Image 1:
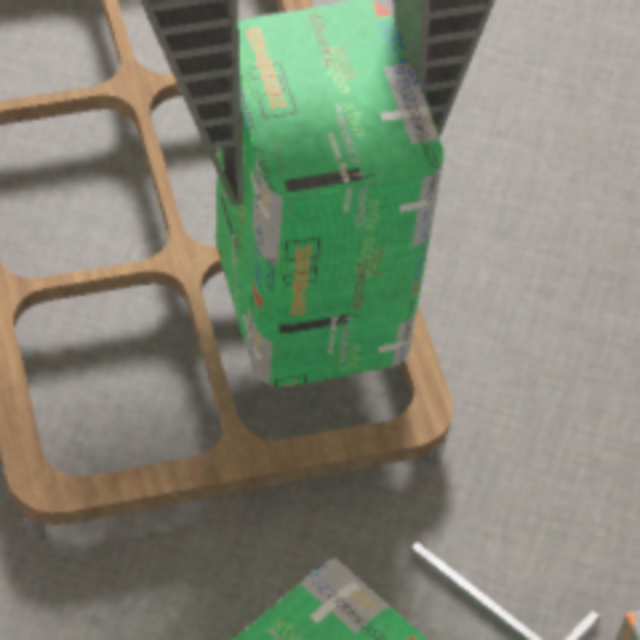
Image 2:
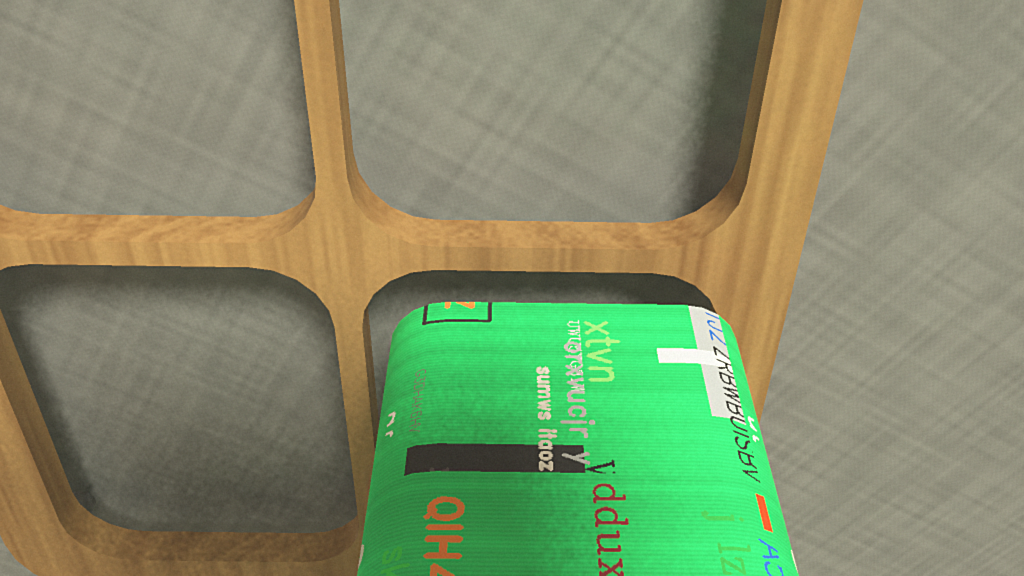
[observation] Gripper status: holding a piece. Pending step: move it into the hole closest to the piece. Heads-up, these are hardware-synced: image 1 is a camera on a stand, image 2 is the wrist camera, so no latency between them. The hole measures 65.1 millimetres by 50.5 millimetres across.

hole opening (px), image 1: (306, 336)
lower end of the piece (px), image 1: (311, 292)
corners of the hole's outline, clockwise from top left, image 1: (193, 262), (362, 233), (423, 413), (246, 446)
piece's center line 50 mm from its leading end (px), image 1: (323, 169)
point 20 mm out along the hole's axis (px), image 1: (310, 291)
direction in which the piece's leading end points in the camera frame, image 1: [-0.03, 0.47, 0.88]
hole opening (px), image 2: (535, 437)
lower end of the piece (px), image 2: (555, 462)
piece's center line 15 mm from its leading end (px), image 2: (559, 549)
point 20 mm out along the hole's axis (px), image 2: (537, 543)
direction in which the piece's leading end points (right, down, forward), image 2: [0.00, -0.62, 0.78]
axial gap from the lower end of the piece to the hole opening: 10.9 mm
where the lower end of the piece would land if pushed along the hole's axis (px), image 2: (553, 407)
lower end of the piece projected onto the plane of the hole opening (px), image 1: (309, 316)
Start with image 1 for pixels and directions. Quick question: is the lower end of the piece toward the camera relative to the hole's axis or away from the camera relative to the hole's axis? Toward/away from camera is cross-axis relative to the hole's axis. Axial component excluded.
away
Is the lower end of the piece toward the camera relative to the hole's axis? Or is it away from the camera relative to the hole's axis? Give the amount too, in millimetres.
away, 7.0 mm
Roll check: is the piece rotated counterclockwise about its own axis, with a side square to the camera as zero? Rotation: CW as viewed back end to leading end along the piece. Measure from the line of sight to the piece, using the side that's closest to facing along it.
yes
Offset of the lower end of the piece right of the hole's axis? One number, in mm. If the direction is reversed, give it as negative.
0.3
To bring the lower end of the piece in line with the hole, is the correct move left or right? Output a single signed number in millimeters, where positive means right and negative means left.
-0.3
